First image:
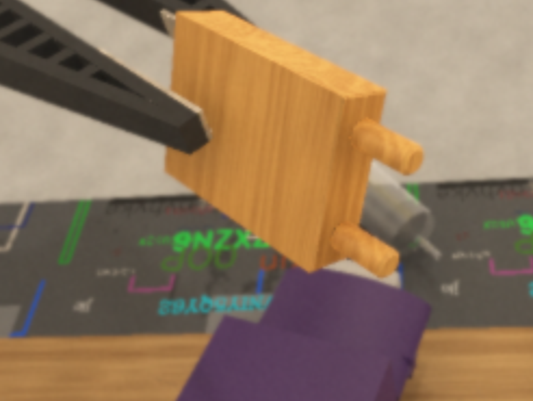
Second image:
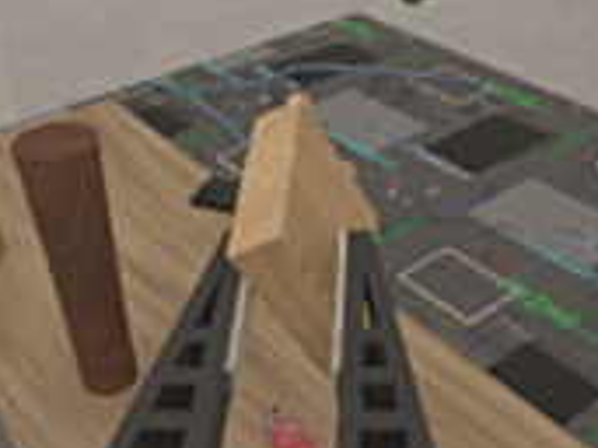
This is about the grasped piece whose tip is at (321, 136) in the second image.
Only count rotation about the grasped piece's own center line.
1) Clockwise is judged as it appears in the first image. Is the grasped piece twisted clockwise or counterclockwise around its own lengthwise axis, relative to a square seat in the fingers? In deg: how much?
27° clockwise

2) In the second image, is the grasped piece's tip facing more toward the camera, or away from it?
Away

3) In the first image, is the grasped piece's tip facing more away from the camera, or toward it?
Toward

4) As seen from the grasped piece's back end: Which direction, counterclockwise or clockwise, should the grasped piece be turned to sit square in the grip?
Clockwise

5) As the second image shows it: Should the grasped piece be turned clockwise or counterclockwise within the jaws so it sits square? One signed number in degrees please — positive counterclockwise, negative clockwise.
-27
